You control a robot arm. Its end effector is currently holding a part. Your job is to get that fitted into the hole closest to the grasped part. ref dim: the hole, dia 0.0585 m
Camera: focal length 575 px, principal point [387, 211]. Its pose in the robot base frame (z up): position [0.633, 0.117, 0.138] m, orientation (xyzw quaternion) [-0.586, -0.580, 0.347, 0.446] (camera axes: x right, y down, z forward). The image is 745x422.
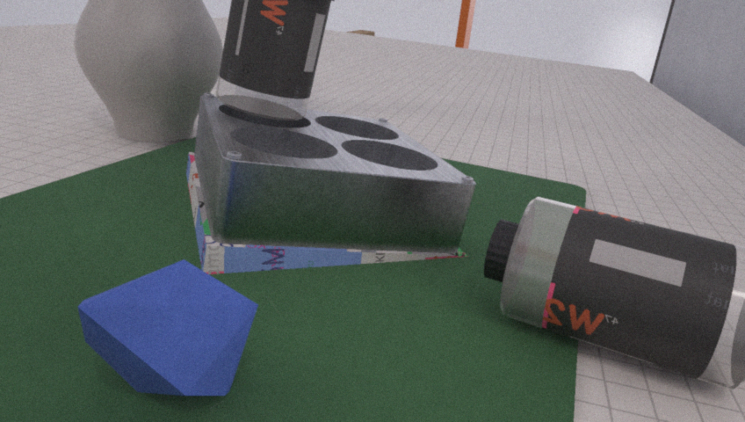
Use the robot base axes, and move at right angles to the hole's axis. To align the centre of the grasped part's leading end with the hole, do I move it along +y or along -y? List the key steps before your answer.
Move right ≈ 3.5 mm, along [-0.08, 0.99, -0.10]
Move to the far side ≈ -0.9 mm, along [-1.00, -0.08, -0.02]
y: 3.5 × 0.99 + -0.9 × -0.08 = 3.5 mm
So: +y
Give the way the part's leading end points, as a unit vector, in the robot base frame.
[0.01, -0.15, -0.99]
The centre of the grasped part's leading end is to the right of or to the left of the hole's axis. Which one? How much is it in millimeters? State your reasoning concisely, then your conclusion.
Leading end at [261, 107], hole at [265, 115]
Gap along the axis ≈ 4.2 mm
Pushed straight in, it lands at [260, 113]
Its miss has a component of 5.6 px left
Scale that way ≈ 1.61 px/mm
Offset = 5.6 / 1.61 = 3.5 mm
So: Left, 3.5 mm
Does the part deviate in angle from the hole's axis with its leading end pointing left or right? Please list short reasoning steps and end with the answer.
Leading end at [261, 107]
50 mm back along its center line: [276, 27]
If it were straight, that would be at [272, 26]
The difference has a component of 4.4 px right
At about 1.69 px/mm, that's 4.4 / 1.69 = 2.6 mm
Its rear end leans asin(2.6 / 50) = 3° that way, so its leading end points left
So: Left
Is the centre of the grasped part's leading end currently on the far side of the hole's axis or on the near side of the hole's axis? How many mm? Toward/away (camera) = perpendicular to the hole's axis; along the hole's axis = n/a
Can't tell exactly from this view: somewhere between 8.0 mm to the near side and 6.0 mm to the far side. A closer look or another angle would help.
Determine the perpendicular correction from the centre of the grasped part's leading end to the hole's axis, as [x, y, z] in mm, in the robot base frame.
[0.6, 3.5, -0.3]
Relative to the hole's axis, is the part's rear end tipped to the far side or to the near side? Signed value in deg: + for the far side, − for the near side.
-1
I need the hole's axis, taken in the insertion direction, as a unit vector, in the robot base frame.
[0.03, -0.10, -0.99]
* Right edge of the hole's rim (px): [310, 122]
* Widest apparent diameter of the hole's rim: 94 px
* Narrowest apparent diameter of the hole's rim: 19 px
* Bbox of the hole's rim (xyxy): [218, 103, 310, 127]
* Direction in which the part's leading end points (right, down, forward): [-0.26, 0.91, 0.33]
